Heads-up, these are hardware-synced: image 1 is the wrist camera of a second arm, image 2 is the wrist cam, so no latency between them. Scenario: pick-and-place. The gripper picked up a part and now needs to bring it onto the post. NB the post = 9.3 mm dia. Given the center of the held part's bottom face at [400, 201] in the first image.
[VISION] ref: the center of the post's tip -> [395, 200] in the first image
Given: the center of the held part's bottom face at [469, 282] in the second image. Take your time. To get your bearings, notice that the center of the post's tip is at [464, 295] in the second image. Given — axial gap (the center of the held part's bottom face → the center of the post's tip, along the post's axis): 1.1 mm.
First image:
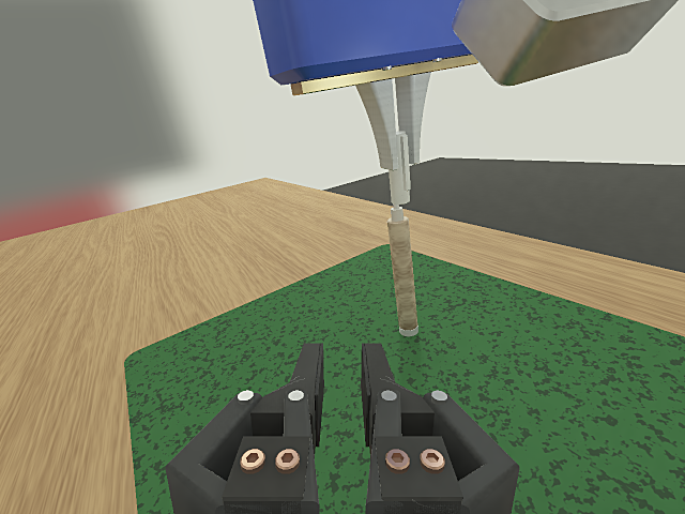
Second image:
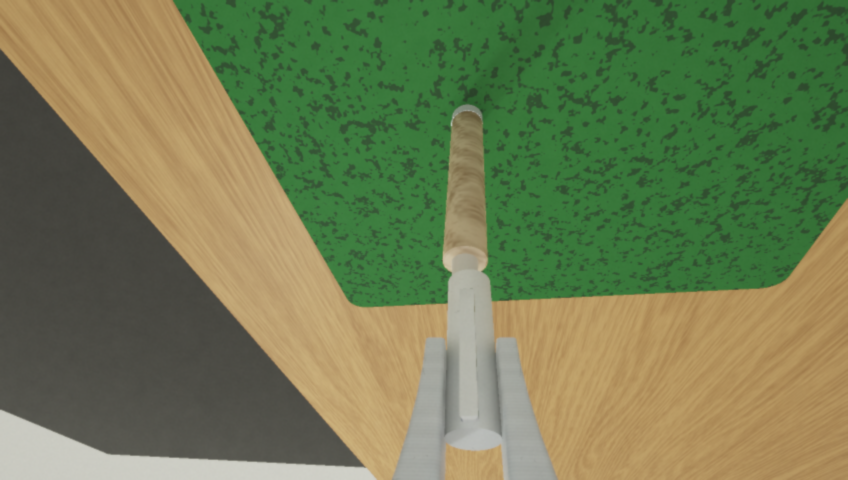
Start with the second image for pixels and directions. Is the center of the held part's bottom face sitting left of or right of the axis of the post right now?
Right

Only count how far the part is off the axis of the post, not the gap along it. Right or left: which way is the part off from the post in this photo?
It's off to the right.

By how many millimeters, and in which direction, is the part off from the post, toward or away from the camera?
7.9 mm toward the camera

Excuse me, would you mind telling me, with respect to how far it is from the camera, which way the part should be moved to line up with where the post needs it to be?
Farther from the camera

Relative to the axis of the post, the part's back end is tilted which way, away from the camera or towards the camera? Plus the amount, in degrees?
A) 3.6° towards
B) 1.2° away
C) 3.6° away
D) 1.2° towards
A
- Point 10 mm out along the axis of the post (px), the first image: [394, 187]
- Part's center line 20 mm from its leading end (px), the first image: [398, 172]
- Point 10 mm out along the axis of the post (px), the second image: [464, 322]
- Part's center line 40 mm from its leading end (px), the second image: [472, 416]
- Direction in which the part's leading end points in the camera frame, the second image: [0.05, -0.67, 0.74]
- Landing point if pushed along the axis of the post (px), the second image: [469, 280]
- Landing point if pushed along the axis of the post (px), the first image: [400, 203]
